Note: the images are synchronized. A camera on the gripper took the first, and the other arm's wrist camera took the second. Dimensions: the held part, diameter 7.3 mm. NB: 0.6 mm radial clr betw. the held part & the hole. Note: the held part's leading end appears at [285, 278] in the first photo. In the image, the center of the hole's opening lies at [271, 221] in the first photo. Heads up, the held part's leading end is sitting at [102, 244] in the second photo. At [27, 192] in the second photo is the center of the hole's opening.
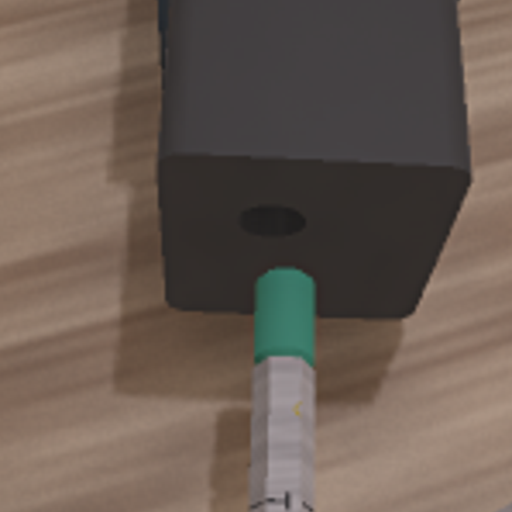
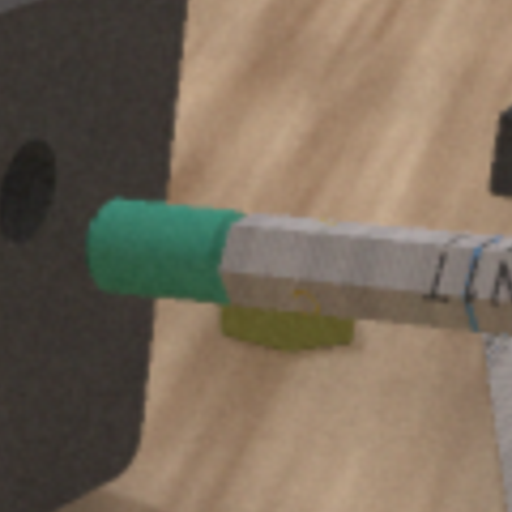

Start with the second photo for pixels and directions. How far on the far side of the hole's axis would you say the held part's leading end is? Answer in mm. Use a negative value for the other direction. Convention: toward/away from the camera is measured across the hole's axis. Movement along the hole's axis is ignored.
3.2
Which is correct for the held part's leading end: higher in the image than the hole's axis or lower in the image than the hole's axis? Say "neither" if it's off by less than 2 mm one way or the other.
lower
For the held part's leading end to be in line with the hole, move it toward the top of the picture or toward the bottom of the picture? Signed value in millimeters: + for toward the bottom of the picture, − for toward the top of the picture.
-2.5
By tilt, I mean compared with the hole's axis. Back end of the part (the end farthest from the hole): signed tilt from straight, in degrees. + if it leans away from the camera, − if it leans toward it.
-3°
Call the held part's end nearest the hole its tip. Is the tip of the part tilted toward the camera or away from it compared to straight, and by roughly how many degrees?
Away from the camera, 3°
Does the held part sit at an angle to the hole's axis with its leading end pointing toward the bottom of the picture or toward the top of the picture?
down
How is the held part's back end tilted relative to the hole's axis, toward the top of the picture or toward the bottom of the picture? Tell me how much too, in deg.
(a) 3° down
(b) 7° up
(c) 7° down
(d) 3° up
b
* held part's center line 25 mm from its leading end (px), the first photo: [282, 466]
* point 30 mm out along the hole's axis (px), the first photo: [264, 458]
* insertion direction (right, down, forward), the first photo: [0.05, -0.89, 0.46]
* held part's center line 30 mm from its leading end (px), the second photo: [452, 280]
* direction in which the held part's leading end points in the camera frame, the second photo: [-0.76, -0.19, 0.63]
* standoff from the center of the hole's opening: 6.1 mm
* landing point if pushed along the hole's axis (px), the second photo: [37, 228]
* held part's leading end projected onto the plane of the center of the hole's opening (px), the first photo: [286, 235]
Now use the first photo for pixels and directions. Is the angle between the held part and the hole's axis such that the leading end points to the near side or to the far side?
far side
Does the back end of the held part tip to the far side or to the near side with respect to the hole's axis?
near side
